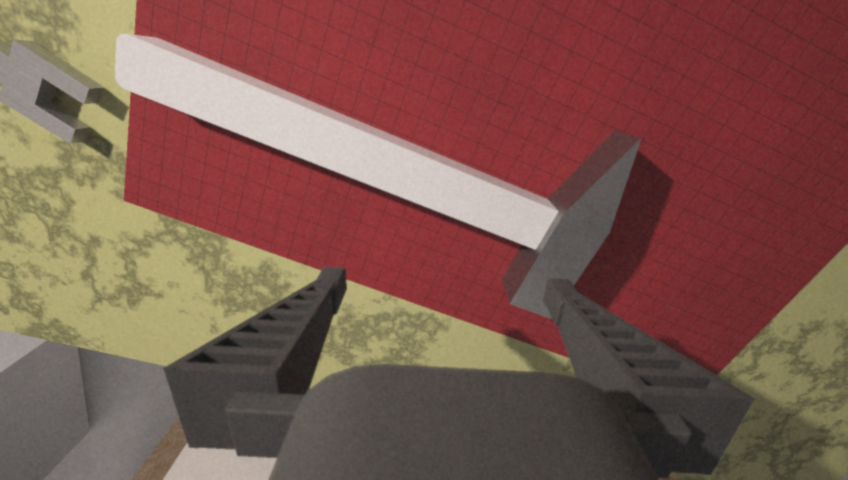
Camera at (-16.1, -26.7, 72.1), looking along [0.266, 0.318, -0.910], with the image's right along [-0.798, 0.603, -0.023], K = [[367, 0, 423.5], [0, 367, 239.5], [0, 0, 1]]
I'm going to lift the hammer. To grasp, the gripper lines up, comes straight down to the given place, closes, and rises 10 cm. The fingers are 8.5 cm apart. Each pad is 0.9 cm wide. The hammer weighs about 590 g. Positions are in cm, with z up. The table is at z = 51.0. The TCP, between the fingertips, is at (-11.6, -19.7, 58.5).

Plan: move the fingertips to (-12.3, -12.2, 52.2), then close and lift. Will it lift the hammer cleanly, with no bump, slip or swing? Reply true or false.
false

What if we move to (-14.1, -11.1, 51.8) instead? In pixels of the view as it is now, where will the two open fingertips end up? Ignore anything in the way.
(485, 299) and (616, 305)

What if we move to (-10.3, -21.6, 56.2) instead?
(310, 241) and (487, 250)
